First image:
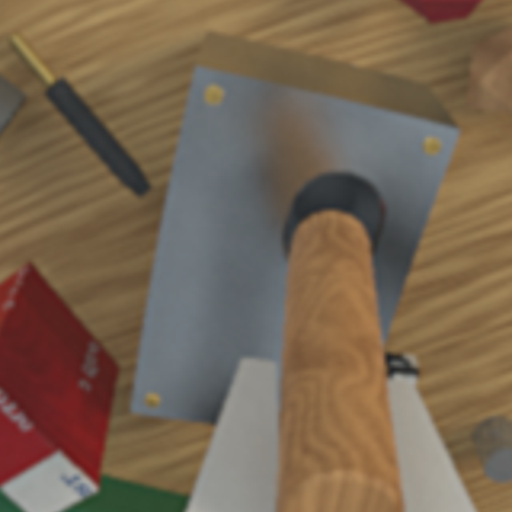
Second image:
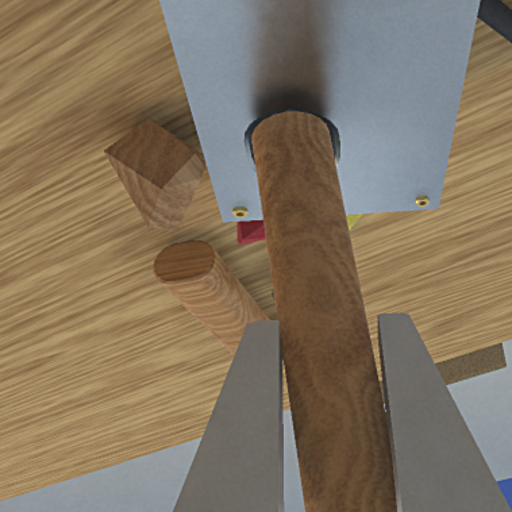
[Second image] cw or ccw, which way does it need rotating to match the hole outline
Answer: cw
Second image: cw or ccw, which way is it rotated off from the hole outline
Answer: ccw
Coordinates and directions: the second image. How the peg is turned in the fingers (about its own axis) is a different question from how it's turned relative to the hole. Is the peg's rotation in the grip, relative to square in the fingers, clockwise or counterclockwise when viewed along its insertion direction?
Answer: Counterclockwise
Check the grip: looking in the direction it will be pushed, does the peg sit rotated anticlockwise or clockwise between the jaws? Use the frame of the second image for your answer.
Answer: It sits rotated anticlockwise between the jaws.
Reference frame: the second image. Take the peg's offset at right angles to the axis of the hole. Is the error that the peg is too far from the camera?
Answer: No
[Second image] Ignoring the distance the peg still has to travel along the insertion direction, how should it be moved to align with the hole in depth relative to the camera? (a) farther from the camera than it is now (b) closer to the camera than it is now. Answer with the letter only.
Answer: a
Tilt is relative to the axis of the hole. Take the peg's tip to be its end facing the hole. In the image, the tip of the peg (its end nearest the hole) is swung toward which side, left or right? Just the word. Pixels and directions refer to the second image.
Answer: left
